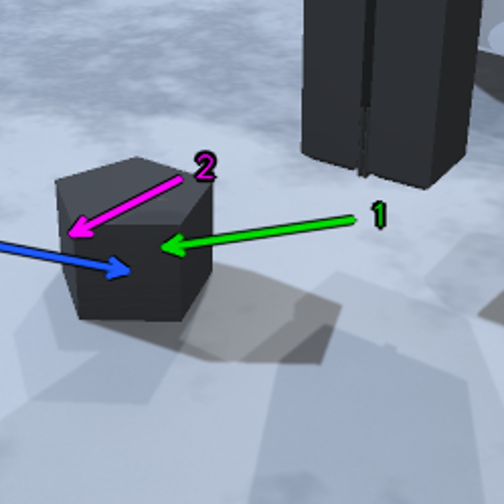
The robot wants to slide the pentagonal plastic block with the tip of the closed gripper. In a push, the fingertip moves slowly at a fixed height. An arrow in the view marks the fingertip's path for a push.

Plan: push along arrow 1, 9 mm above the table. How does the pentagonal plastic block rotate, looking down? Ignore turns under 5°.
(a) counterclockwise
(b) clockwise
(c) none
c
